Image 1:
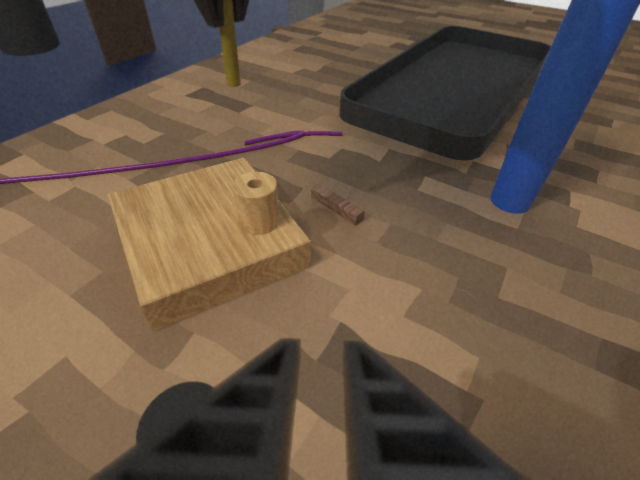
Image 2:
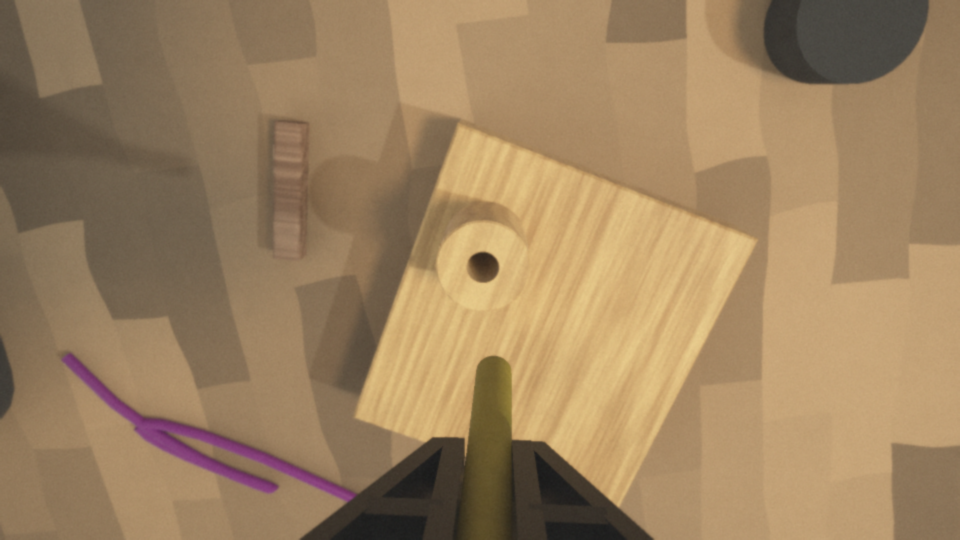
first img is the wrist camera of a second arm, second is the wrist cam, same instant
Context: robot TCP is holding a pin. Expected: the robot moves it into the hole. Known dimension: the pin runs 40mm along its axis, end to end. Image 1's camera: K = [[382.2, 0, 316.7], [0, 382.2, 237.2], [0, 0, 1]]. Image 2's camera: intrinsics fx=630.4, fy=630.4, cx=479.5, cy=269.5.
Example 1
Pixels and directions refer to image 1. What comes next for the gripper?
Shift the pin 3.6 mm right. Then guide it straight in.
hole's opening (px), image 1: (254, 183)
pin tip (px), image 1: (233, 84)
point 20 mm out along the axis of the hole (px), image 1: (250, 143)
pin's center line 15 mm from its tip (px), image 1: (228, 39)
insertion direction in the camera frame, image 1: [-0.02, 0.72, 0.69]
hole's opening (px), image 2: (482, 267)
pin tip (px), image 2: (493, 371)
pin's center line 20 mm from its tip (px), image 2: (489, 451)
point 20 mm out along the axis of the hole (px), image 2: (479, 298)
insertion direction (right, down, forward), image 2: [0.03, -0.28, 0.96]
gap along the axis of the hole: 44.4 mm
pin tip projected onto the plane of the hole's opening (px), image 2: (495, 278)
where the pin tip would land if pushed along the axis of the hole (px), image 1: (246, 184)
